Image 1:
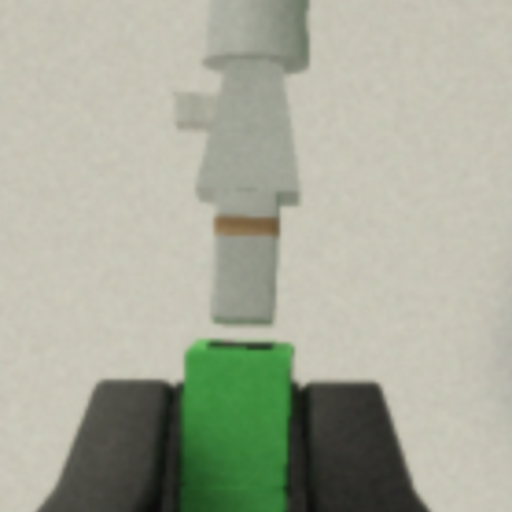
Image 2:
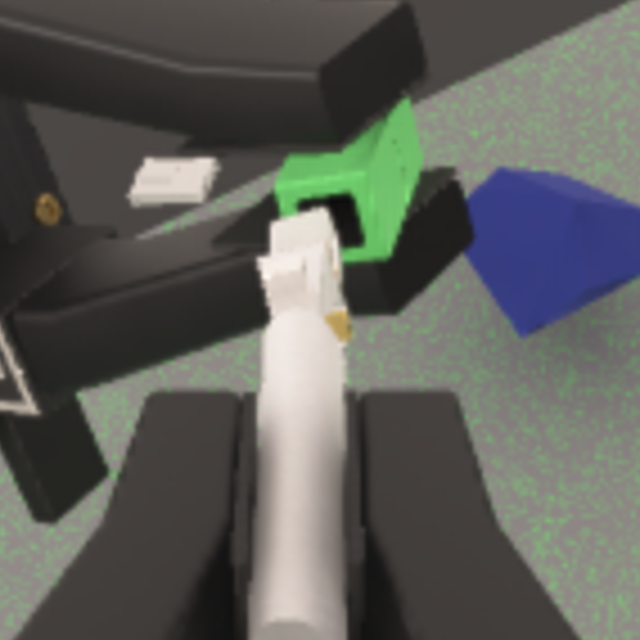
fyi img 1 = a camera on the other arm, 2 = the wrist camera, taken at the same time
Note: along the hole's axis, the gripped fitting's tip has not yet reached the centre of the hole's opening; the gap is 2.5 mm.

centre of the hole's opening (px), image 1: (240, 345)
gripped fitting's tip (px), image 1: (242, 322)
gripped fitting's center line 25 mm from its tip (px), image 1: (254, 68)
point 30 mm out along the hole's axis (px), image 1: (250, 32)
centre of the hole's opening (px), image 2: (330, 223)
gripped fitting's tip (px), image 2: (306, 239)
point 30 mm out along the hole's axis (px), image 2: (266, 374)
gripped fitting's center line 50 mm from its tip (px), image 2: (300, 506)
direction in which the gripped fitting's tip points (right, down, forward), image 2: [0.05, -0.60, 0.80]
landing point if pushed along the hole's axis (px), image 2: (311, 228)
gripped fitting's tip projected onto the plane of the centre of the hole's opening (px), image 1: (241, 347)
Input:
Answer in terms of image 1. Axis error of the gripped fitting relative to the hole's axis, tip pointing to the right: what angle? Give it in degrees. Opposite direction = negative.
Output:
-1
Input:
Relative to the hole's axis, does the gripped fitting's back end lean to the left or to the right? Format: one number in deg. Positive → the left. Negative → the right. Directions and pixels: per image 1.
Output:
-1
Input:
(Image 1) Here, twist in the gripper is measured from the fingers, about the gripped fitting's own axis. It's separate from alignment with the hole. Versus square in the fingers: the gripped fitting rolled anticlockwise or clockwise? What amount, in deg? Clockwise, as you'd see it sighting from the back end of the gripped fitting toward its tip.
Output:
anticlockwise, 16°
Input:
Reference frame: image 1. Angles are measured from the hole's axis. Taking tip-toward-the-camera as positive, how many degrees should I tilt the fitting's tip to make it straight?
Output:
-12 degrees
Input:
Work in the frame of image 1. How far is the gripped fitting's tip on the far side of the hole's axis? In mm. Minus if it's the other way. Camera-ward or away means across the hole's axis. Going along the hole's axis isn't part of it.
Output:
-2.3
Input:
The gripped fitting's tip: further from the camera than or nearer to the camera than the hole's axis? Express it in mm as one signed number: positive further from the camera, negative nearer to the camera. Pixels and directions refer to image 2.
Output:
1.5
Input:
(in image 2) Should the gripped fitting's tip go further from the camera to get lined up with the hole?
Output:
no
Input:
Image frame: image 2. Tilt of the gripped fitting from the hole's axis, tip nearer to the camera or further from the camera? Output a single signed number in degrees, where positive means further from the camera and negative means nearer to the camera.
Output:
7
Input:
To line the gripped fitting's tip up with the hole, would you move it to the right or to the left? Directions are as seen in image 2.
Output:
right
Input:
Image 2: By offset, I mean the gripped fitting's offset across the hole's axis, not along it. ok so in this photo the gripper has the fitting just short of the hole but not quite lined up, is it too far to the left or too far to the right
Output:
too far to the left
